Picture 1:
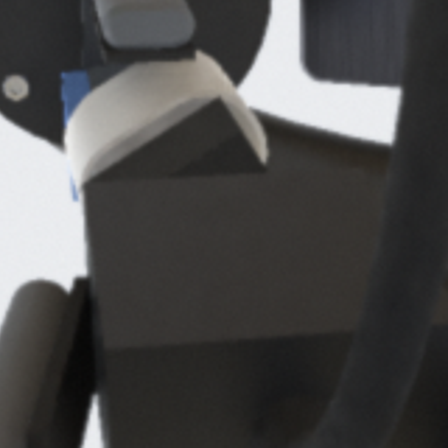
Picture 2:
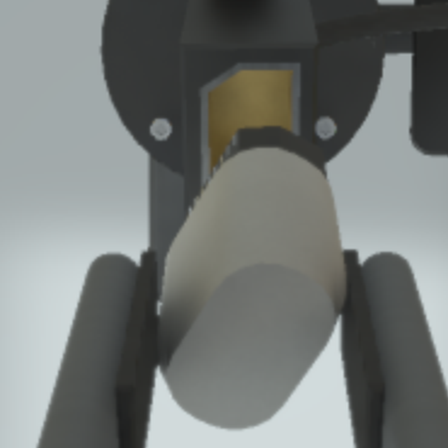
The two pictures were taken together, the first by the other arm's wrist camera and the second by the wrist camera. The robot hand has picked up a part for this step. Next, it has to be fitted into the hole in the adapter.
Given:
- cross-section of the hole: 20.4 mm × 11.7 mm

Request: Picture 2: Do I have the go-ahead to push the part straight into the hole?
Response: No. Tilt the part's back end 2.9° nearer to the camera, pivoting on its tip. Turn it 30.3° anticlockwise, as seen from its back end. Move the part 2.2 mm nearer to the camera. Then push it straight in.
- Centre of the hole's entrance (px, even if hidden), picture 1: (229, 256)
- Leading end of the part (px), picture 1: (194, 214)
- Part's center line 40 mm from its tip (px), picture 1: (145, 112)
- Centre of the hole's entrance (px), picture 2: (250, 141)
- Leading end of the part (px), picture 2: (248, 189)
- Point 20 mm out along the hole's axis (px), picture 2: (250, 191)
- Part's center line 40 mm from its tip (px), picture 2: (249, 346)
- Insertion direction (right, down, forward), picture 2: [0.01, -0.43, 0.90]
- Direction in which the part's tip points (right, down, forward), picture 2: [0.00, -0.47, 0.88]
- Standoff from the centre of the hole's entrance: 13.4 mm
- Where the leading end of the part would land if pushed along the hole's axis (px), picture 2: (248, 155)
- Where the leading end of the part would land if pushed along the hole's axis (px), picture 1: (209, 259)

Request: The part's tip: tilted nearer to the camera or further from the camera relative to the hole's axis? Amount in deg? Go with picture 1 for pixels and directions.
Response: Further, 1.0°
